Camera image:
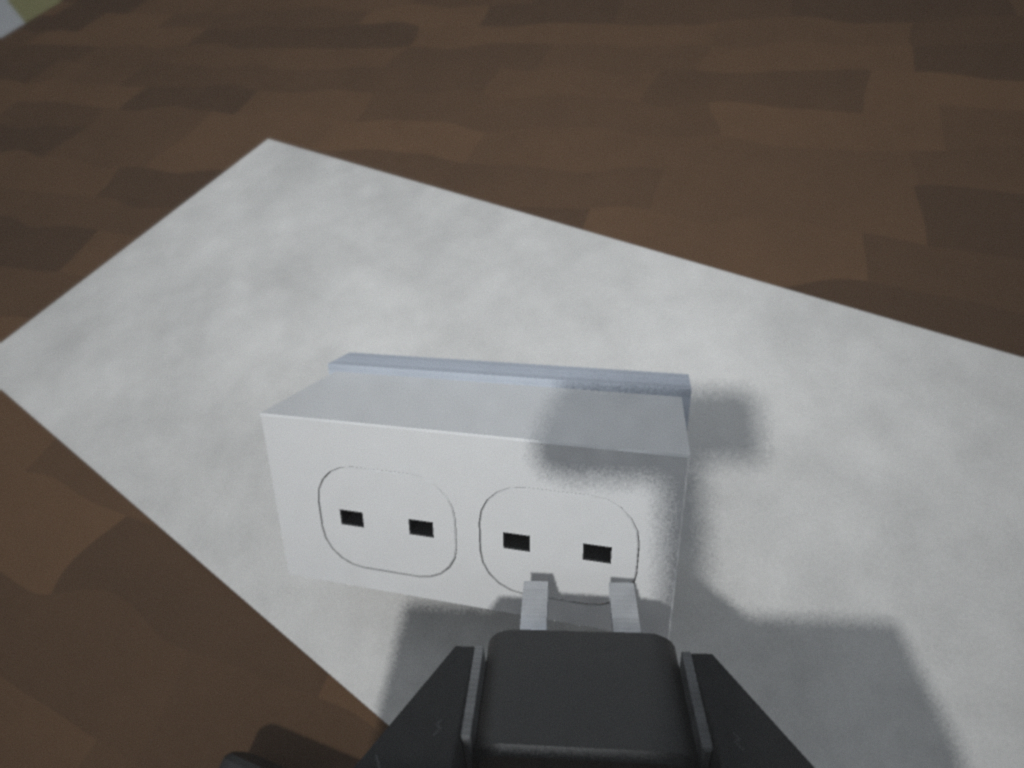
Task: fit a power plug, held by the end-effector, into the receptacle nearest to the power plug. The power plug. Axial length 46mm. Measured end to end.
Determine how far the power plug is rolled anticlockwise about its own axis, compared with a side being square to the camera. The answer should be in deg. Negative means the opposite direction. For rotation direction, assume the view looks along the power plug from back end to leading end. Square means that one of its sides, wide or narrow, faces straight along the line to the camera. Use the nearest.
-1
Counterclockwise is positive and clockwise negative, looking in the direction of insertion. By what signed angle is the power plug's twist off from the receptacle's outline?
+2°
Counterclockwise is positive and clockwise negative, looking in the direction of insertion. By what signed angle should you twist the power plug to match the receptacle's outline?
-2°
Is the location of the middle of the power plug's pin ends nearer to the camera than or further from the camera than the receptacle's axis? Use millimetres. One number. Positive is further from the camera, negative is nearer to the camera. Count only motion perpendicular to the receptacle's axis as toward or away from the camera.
5.8
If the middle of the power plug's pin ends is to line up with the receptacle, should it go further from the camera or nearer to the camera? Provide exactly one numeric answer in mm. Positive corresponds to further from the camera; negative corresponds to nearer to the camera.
-5.8
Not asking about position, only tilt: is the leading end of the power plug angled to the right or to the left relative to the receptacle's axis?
left
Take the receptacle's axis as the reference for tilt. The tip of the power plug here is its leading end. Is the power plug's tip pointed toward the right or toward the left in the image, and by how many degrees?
Toward the left, 10°
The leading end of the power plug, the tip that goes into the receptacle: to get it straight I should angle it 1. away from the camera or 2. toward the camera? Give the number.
1
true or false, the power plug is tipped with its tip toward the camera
true
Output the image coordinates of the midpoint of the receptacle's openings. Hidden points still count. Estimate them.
(556, 547)
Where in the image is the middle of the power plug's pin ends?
(578, 585)
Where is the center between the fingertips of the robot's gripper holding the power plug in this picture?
(580, 665)
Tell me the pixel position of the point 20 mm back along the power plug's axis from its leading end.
(580, 654)
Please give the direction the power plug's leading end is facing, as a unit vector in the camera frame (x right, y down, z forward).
[0.08, -0.45, 0.89]
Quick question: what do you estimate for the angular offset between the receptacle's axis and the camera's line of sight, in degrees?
37
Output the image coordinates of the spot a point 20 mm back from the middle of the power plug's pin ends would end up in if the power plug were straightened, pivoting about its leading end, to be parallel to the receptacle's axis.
(567, 644)
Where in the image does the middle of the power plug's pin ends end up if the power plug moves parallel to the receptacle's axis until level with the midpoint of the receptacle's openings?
(580, 572)
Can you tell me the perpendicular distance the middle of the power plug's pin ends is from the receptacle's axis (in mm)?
9.8
